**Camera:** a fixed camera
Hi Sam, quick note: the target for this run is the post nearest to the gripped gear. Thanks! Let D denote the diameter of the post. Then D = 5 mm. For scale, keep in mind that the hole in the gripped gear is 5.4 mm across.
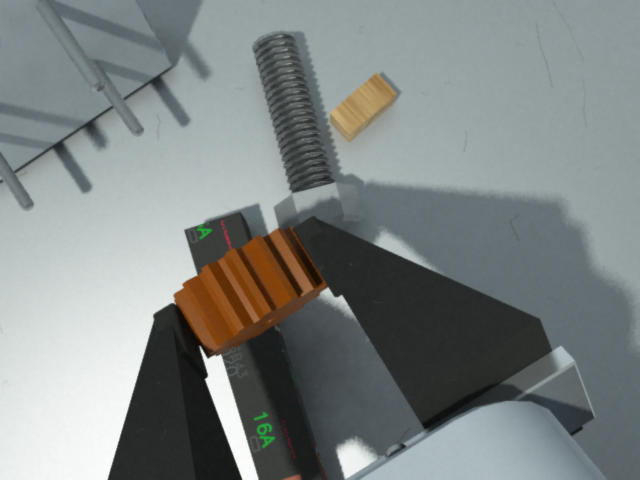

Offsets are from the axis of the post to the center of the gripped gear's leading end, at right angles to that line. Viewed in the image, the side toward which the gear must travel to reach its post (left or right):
Left
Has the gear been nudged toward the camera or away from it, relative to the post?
Away from it
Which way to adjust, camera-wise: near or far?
Near.
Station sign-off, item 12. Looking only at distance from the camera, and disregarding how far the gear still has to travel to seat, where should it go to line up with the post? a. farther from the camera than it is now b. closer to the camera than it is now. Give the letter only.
b
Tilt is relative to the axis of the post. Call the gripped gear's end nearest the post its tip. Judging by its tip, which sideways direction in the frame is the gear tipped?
Right
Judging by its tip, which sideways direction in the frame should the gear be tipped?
Left
